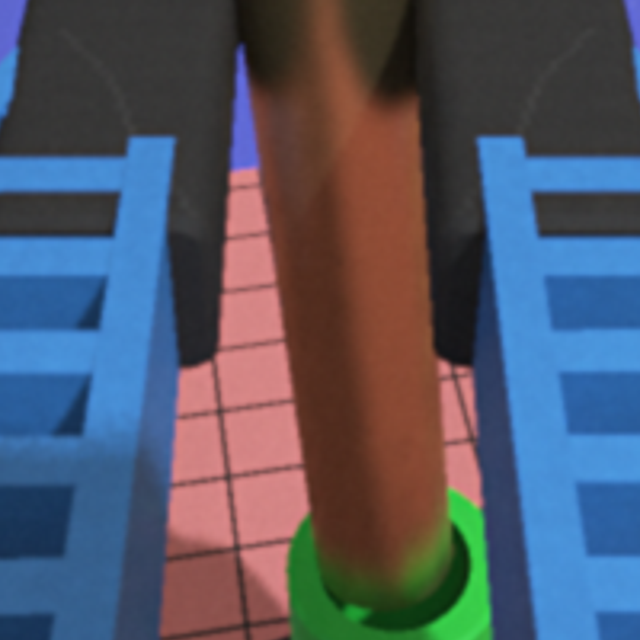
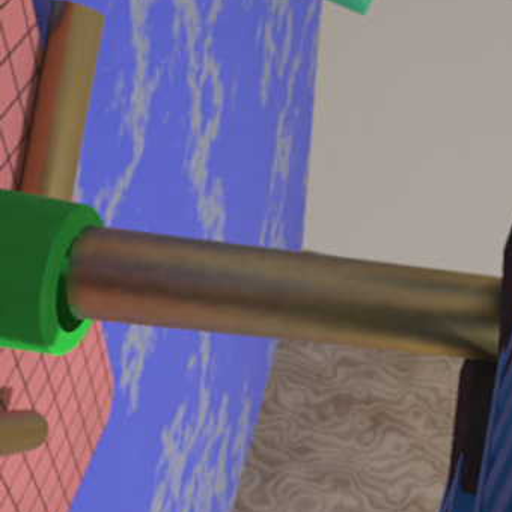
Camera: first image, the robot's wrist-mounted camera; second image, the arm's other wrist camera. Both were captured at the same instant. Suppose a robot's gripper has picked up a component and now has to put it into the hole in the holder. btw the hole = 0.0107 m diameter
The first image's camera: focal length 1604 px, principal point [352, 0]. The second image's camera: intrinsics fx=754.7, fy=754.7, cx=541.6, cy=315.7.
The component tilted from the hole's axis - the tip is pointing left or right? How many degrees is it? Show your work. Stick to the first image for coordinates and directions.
Tip at [383, 550]
30 mm back along its center line: [350, 235]
If it were straight, that would be at [376, 247]
The difference has a component of 26.7 px left
At about 16.85 px/mm, that's 26.7 / 16.85 = 1.6 mm
Its tail end leans asin(1.6 / 30) = 3° that way, so its tip points right
Answer: Right, 3°

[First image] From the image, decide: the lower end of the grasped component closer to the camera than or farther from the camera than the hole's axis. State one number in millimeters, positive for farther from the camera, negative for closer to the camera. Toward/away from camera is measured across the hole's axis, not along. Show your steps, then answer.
The first image: tip at [383, 550], hole at [395, 562]
The second image: tip at [86, 272], hole at [79, 280]
Let g be the gap along the axis, d the offset away from the first image's camera, and s the offset to the right in the first image
s ≈ -0.8 mm
In the first image it looks 0.8 mm out along the axis: 0.56 g + 0.83 d = 0.8
In the second image it looks 0.4 mm out along the axis: 0.95 g + 0.24 d + 0.21 s = 0.4
Solving: g = 0.4 mm, d = 0.7 mm
Answer: 0.7

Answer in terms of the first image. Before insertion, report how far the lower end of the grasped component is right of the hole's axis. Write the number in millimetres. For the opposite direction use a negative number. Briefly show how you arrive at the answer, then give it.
Tip at [383, 550], hole at [395, 562]
Gap along the axis ≈ 0.5 mm
Pushed straight in, it lands at [384, 554]
Its miss has a component of 11.0 px left
Scale that way ≈ 14.24 px/mm
Offset = 11.0 / 14.24 = 0.8 mm
Answer: -0.8

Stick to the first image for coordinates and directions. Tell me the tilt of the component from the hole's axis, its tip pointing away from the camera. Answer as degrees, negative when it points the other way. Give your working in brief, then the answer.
If it were straight, the component would be seen about 34° from end-on
It's seen about 37° from end-on
Its tail end leans 37 - 34 = 3° farther from the camera, so its tip points closer to the camera
Answer: -3
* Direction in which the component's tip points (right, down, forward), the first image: [0.08, 0.82, 0.57]
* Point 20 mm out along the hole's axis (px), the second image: [284, 315]
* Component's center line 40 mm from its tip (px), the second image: [476, 316]
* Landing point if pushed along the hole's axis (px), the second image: [81, 271]
